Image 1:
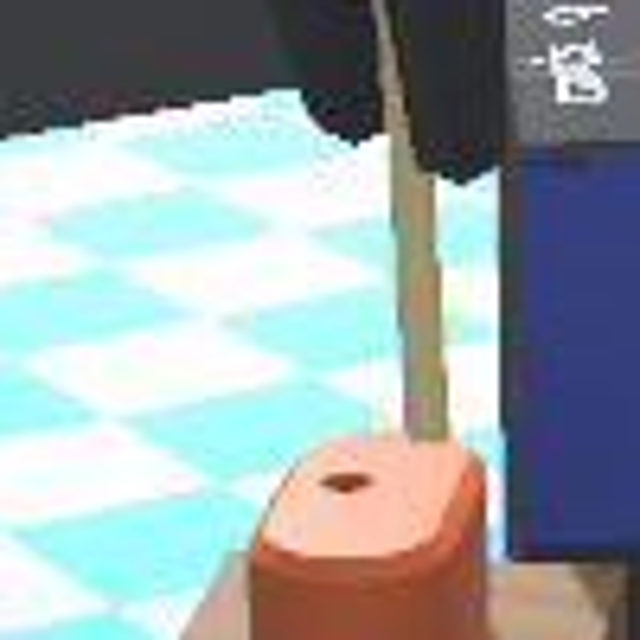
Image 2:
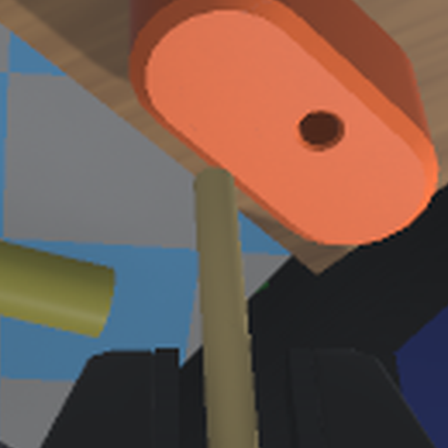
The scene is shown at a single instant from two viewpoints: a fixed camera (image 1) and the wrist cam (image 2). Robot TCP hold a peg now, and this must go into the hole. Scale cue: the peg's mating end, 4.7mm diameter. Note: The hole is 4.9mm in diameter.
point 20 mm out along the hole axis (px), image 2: [337, 241]
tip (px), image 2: [214, 183]
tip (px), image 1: [428, 438]
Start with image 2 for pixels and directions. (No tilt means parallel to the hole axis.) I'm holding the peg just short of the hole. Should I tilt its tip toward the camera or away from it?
Toward the camera.
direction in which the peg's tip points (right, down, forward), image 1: [0.07, 0.96, 0.29]
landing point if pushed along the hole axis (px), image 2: [211, 142]
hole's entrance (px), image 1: [346, 482]
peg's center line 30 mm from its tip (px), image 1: [410, 160]
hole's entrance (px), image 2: [319, 130]
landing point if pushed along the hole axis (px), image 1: [429, 510]
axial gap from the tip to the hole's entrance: 0.0079 m
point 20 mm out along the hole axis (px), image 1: [341, 301]
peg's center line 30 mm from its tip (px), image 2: [227, 363]
